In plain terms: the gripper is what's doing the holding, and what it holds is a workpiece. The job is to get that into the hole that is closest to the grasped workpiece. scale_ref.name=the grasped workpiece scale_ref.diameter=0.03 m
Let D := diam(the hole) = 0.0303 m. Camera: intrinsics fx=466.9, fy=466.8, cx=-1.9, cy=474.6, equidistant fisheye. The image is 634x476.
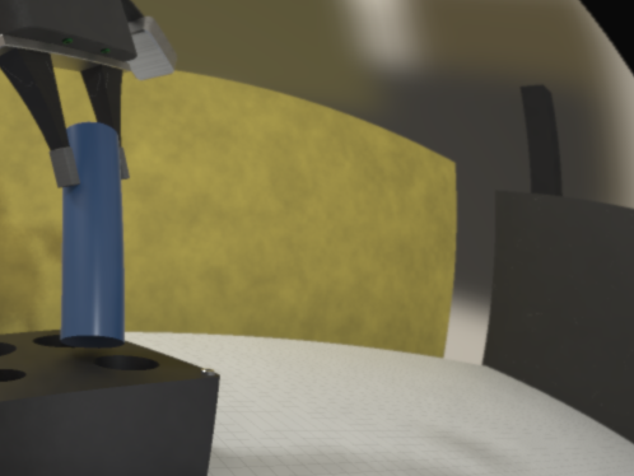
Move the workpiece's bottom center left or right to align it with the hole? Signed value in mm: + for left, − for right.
-15.5
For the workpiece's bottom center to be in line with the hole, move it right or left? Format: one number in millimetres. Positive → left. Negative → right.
-15.5
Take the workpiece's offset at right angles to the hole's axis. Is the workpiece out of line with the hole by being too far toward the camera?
No
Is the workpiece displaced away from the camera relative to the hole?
Yes
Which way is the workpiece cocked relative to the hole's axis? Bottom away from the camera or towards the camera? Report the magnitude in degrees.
22 deg towards
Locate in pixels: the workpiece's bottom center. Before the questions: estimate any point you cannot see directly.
(92, 342)
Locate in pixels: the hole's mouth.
(126, 362)
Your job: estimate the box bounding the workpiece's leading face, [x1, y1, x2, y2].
[60, 335, 124, 348]
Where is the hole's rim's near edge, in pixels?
(127, 370)
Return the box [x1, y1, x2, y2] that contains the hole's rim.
[92, 355, 159, 370]
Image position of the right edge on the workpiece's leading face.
(124, 343)
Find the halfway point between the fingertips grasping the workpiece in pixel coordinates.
(96, 182)
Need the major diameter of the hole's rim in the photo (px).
67
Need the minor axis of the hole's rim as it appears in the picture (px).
15
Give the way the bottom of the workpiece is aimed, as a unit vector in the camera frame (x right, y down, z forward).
[-0.04, 1.00, 0.09]
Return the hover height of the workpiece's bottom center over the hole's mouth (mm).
6.8
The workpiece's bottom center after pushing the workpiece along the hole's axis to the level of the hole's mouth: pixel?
(92, 356)
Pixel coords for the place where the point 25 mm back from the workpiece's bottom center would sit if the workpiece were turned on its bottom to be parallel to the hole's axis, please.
(92, 289)
